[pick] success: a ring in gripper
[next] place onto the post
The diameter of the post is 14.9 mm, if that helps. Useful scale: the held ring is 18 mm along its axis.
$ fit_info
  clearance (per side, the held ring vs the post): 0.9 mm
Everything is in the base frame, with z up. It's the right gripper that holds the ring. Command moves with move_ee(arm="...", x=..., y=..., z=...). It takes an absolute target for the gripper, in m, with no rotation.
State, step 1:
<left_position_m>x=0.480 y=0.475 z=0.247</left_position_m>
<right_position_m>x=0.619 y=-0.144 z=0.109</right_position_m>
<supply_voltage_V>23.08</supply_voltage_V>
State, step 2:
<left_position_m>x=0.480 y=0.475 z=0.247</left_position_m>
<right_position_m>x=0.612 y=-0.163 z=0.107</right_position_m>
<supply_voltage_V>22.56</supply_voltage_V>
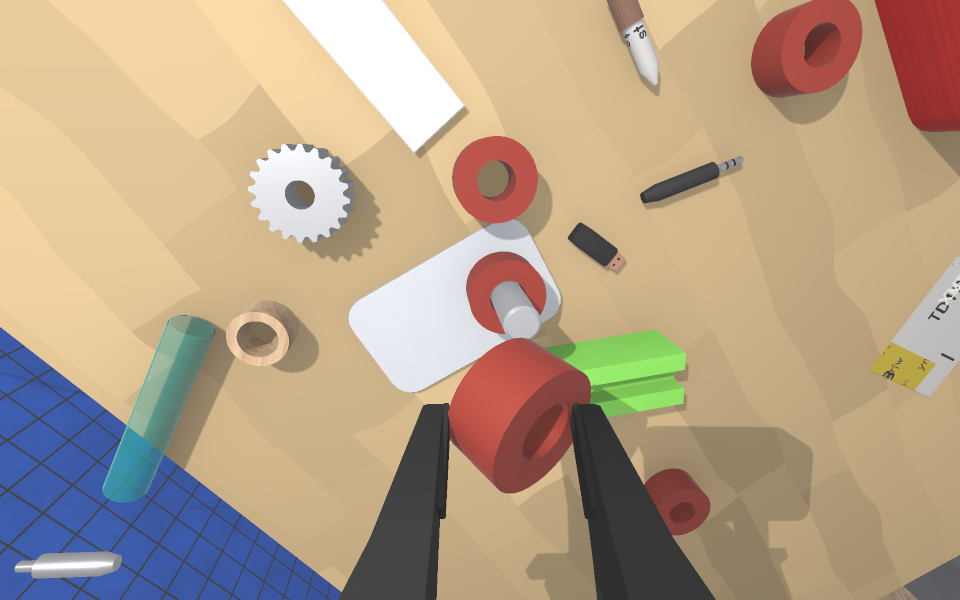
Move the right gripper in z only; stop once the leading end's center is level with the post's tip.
move_ee(arm="right", x=0.612, y=-0.163, z=0.060)

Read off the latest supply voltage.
22.56 V

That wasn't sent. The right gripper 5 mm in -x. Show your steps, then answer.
Now at x=0.612 y=-0.163 z=0.107
Move by x=-0.005 y=0.000 z=0.000
x: 0.612 - 0.005 = 0.607
y: -0.163 + 0.000 = -0.163
z: 0.107 + 0.000 = 0.107
Final answer: move_ee(arm="right", x=0.607, y=-0.163, z=0.107)
